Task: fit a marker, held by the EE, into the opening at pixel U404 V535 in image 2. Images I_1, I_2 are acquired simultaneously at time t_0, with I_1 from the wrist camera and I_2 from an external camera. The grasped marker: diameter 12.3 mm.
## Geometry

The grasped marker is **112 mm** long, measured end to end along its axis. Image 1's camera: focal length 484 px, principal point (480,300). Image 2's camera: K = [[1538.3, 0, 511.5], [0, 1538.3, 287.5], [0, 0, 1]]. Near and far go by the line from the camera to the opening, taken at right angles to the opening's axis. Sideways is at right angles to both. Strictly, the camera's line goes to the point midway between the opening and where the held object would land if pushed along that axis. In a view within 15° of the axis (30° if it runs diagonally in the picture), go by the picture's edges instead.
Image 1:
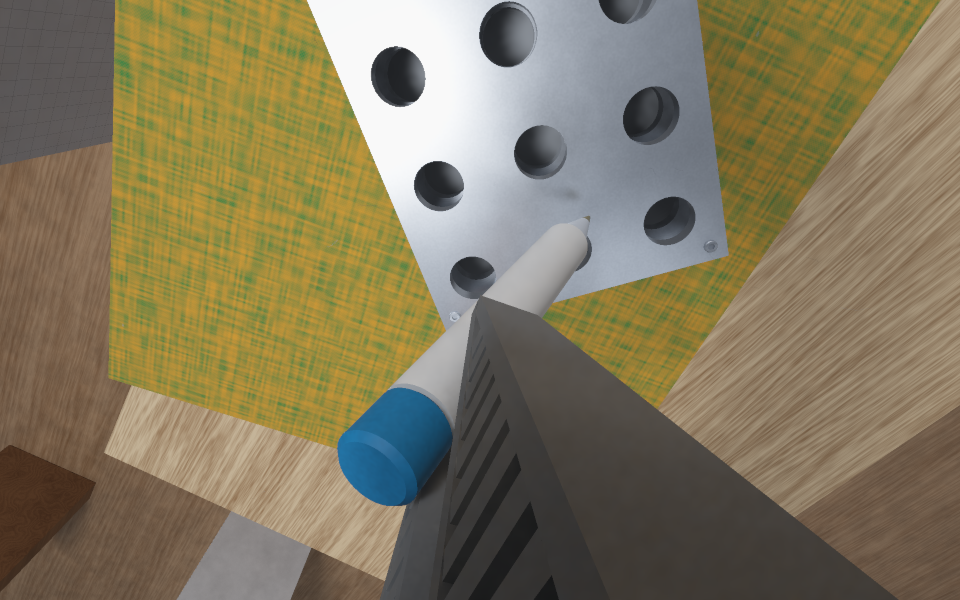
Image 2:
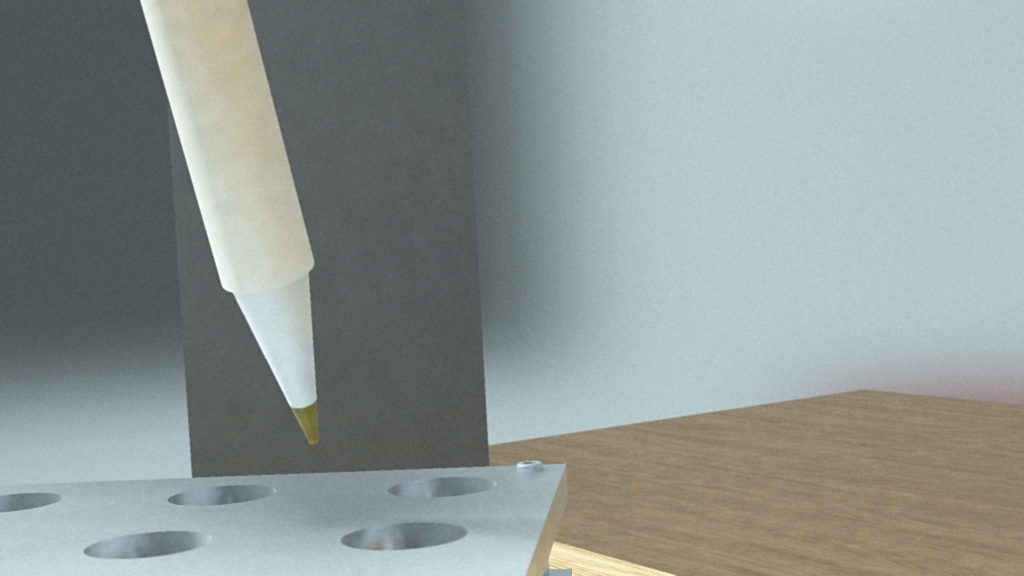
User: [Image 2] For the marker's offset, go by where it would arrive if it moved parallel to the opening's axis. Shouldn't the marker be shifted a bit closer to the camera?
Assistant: Yes
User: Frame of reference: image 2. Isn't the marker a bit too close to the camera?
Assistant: No
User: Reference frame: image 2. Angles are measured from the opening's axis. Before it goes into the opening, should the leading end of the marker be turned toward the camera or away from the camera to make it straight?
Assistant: toward
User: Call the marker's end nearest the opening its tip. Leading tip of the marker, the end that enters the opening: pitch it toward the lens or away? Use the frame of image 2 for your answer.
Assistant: Toward the lens
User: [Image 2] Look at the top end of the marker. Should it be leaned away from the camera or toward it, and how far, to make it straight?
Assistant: Away from the camera, 20 degrees
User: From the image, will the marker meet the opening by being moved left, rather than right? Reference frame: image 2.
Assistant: No
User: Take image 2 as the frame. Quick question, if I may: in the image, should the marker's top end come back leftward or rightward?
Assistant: It should come back 10° rightward.
